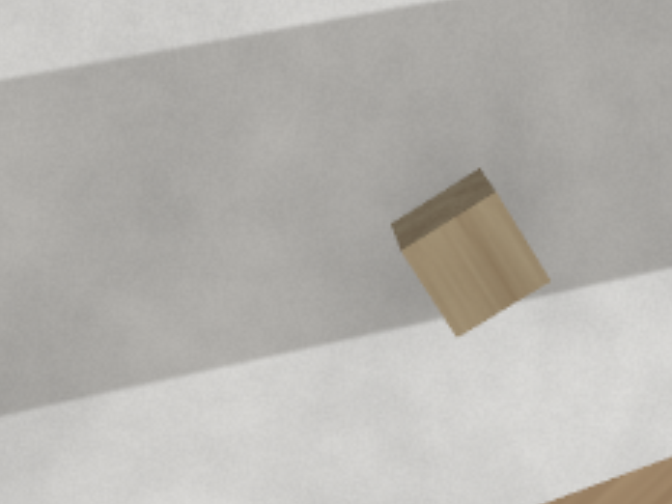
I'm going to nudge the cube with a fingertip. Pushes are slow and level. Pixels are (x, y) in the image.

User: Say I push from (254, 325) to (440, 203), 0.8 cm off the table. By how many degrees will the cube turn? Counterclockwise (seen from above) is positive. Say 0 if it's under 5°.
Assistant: -33
